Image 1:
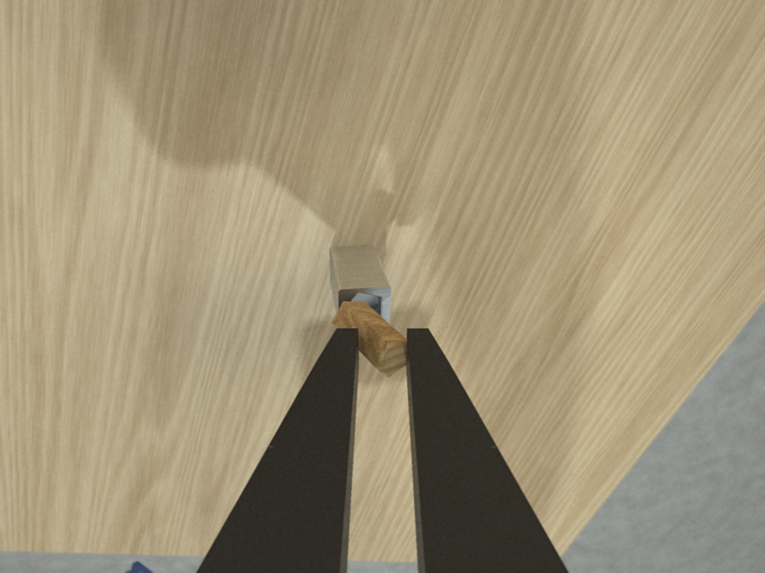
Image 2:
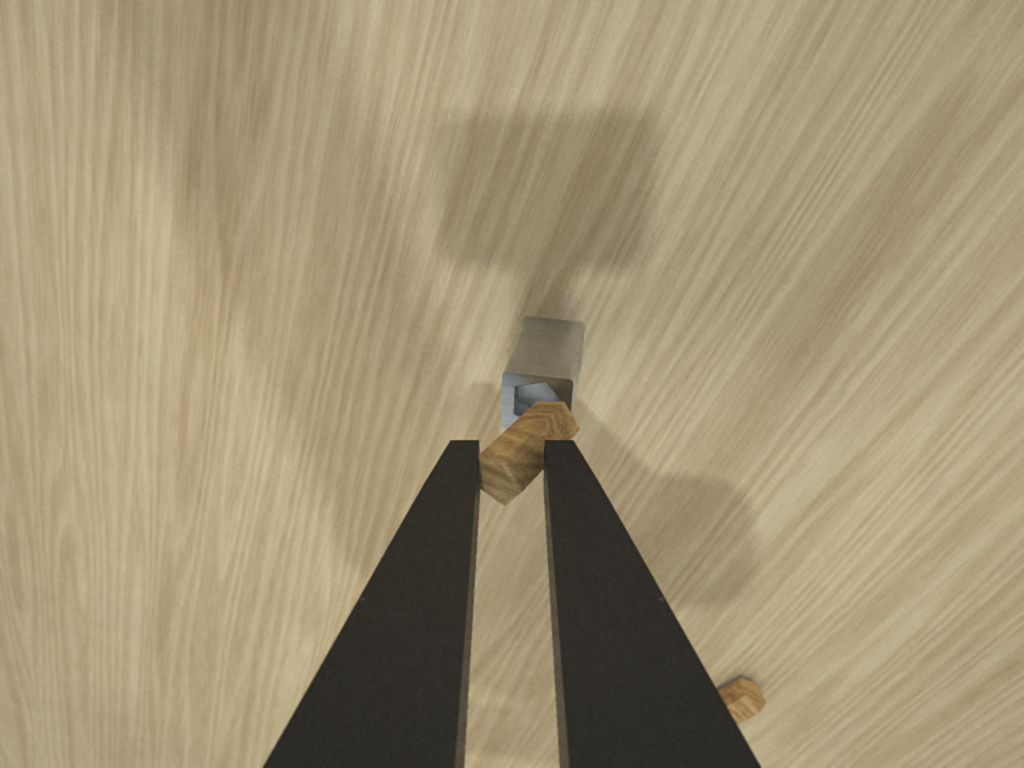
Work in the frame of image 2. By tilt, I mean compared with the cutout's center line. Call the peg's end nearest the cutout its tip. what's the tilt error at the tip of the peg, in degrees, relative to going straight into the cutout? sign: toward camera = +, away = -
+5°
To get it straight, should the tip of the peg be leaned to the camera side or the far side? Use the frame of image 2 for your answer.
Lean it 5° to the far side.
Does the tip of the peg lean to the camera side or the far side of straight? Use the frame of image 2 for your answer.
It leans to the camera side, by 5°.
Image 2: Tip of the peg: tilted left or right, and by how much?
Right by 21°
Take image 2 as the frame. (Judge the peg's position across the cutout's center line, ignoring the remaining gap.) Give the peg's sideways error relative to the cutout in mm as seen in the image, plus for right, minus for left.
+6.2 mm
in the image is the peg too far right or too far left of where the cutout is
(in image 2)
too far right
